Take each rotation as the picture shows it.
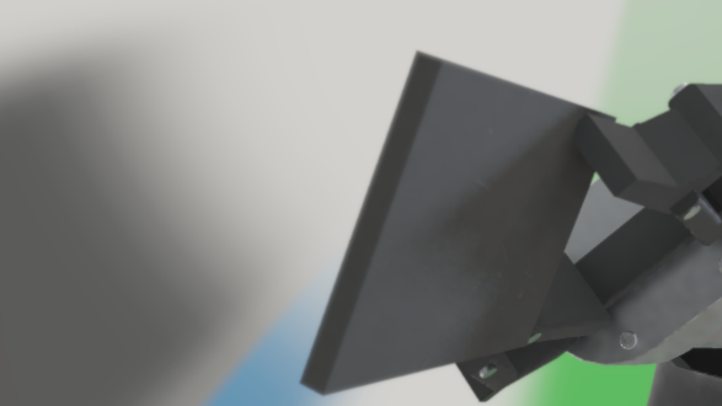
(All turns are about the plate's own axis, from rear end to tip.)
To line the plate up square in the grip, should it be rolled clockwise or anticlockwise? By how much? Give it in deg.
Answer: clockwise, 29°
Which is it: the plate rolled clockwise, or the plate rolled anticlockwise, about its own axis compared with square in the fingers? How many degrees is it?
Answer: anticlockwise, 29°
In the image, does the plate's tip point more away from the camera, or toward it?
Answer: toward
